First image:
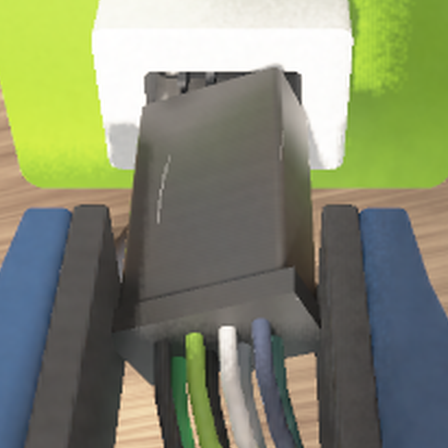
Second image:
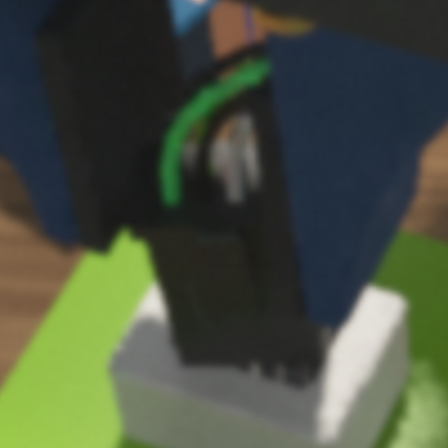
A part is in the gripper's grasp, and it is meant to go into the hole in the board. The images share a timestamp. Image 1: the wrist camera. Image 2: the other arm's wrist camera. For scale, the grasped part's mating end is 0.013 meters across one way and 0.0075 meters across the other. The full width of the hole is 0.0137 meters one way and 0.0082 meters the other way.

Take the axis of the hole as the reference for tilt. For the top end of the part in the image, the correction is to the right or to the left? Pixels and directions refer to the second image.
right
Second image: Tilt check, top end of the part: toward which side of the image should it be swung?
Right
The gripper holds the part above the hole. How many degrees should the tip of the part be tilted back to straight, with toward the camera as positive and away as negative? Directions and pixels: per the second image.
+4.8°
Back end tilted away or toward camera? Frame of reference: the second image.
toward
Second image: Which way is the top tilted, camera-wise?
Toward the camera.
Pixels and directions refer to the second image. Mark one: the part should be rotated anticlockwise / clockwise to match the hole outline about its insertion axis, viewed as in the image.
clockwise
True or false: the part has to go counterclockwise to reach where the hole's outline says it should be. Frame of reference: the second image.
False.
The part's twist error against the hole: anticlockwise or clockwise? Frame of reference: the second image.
The twist error is anticlockwise.
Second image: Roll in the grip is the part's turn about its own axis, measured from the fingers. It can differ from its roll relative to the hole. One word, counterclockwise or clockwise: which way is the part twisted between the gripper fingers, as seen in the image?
counterclockwise
